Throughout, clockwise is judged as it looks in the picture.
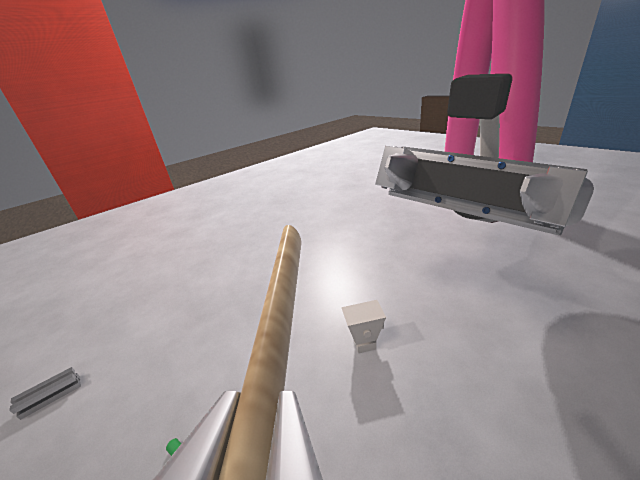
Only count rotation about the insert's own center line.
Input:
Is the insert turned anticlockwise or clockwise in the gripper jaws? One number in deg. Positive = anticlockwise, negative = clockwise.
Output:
17.6
